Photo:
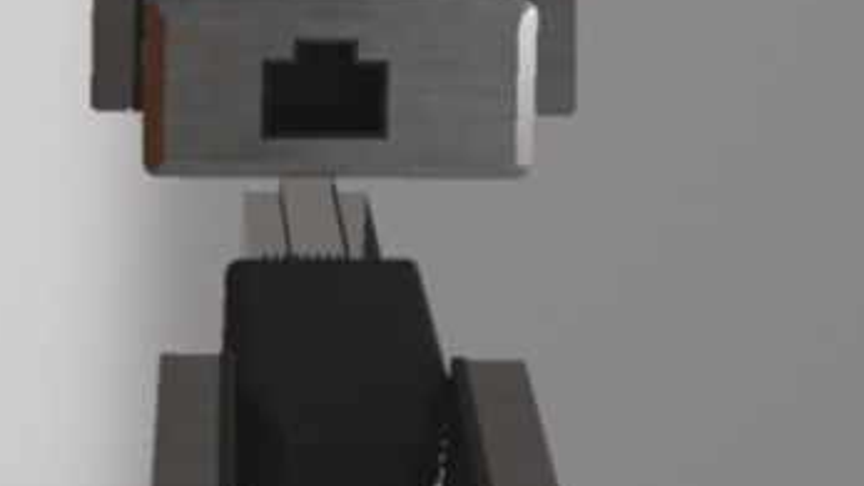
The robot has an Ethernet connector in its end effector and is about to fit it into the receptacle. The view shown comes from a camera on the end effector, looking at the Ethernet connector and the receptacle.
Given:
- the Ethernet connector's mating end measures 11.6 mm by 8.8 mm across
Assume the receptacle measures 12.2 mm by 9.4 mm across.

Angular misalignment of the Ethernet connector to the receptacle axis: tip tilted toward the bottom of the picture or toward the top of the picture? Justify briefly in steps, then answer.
Tip at [302, 220]
30 mm back along its center line: [338, 427]
If it were straight, that would be at [339, 322]
The difference has a component of 110.2 px toward the bottom of the picture
At about 12.62 px/mm, that's 110.2 / 12.62 = 8.7 mm
Its back end leans asin(8.7 / 30) = 17° that way, so its tip points toward the top of the picture
=> Up

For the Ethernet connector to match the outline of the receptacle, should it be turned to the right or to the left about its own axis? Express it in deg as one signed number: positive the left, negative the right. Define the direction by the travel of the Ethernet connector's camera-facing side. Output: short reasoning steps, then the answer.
Across its tip, its midline runs from [241, 220] to [363, 220]
Matched to the receptacle, that would run from [241, 220] to [363, 220]
So it's rolled about 0°
=> 0

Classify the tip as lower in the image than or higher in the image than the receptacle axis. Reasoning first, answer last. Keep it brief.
Tip at [302, 220], receptacle at [324, 99]
Gap along the axis ≈ 20.4 mm
Pushed straight in, it lands at [284, 169]
Its miss has a component of 69.8 px toward the bottom of the picture
Scale that way ≈ 9.39 px/mm
Offset = 69.8 / 9.39 = 7.4 mm
=> Lower
